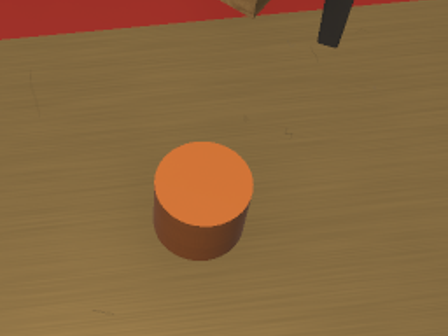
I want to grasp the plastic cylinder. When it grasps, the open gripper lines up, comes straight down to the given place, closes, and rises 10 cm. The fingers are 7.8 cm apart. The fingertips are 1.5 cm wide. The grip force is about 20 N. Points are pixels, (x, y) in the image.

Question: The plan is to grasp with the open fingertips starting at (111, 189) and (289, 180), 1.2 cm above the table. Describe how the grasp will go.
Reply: It's held firmly, and lifts cleanly.
